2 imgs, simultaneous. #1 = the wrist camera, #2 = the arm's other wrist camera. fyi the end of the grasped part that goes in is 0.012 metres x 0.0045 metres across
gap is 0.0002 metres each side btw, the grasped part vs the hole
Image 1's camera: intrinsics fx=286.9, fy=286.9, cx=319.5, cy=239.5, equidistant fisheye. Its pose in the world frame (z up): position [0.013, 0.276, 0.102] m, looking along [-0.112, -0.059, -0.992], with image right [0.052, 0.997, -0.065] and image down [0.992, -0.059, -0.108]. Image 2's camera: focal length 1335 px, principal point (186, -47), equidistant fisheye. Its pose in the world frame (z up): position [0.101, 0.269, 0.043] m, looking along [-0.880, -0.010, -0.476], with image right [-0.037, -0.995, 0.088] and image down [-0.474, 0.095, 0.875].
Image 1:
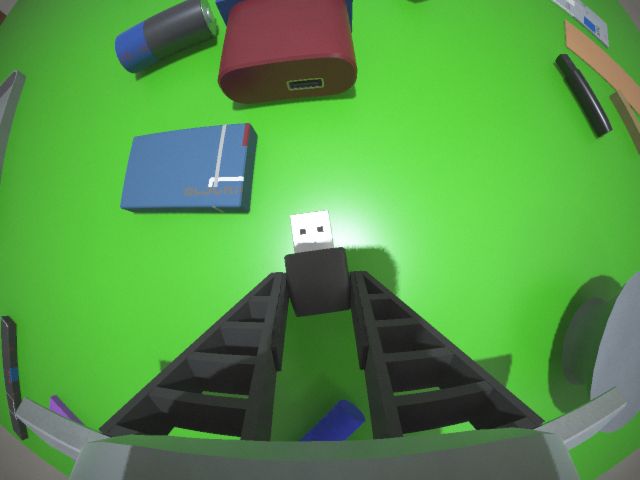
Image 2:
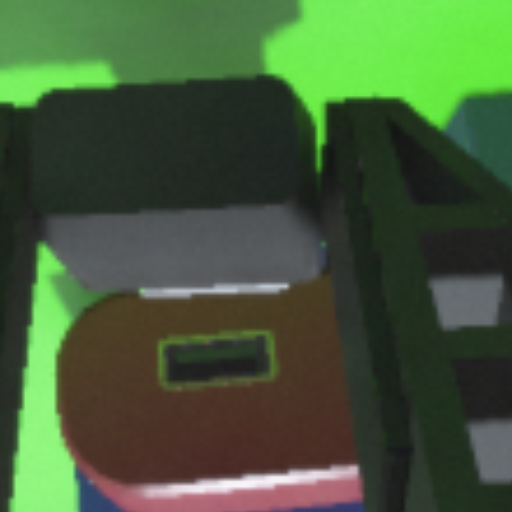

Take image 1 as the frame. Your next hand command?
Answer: Tilt the grasped part's back end 5.0° left, pivoting on its tip. Twist it 4.0° counterclockwise, as seen from its back end. Shift the grasped part 0.6 mm right and 2.0 mm farther from the camera. Then slide it straight in.
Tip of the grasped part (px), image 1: (309, 213)
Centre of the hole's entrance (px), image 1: (305, 84)
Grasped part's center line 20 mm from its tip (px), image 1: (318, 277)
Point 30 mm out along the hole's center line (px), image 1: (308, 154)
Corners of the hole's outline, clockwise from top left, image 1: (288, 82), (321, 78), (322, 86), (290, 89)
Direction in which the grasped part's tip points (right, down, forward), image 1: [-0.14, -0.98, 0.12]
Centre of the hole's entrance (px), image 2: (216, 360)
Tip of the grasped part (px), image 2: (215, 267)
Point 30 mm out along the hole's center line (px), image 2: (212, 302)
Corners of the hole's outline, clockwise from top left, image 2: (162, 345), (266, 335), (271, 374), (166, 384)
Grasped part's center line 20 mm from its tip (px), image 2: (184, 196)
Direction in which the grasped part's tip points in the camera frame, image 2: [0.12, 0.46, 0.88]
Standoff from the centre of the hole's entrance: 50.8 mm
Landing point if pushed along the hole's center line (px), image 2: (222, 376)
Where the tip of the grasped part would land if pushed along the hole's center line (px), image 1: (303, 81)
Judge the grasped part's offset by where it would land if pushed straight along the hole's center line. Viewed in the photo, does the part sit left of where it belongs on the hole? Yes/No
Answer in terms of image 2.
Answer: No
